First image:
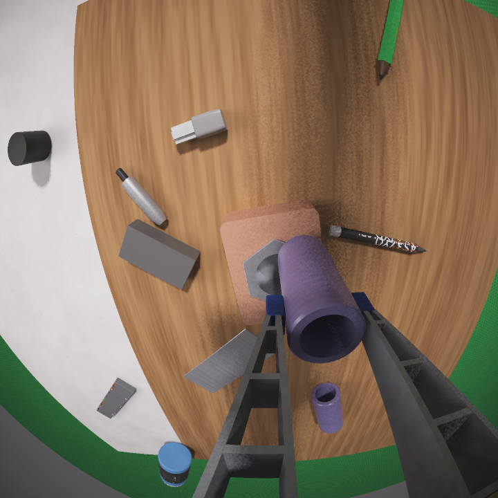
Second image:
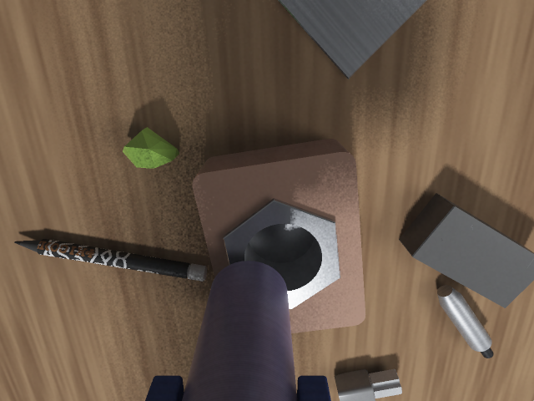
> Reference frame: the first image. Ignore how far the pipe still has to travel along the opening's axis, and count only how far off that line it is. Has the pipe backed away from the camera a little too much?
No

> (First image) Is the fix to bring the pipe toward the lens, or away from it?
Away from the lens, 10 mm.

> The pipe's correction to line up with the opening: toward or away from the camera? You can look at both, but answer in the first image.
Away

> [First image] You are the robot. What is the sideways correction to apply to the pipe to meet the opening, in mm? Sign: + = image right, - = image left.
-16 mm
